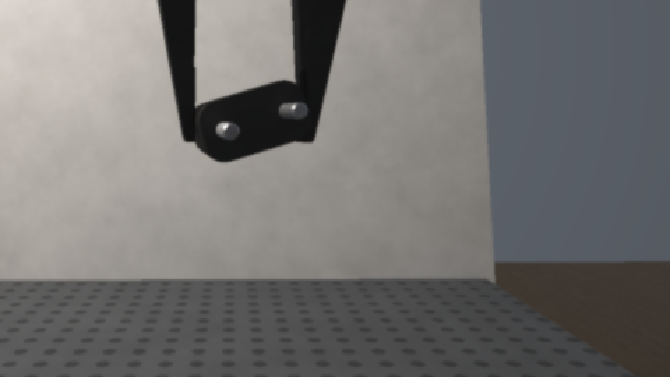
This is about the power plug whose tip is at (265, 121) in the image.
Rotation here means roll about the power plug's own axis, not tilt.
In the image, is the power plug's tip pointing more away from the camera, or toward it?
toward

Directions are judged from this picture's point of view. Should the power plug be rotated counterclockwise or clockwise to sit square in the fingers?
clockwise

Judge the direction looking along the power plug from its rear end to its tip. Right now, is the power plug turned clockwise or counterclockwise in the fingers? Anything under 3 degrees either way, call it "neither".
clockwise
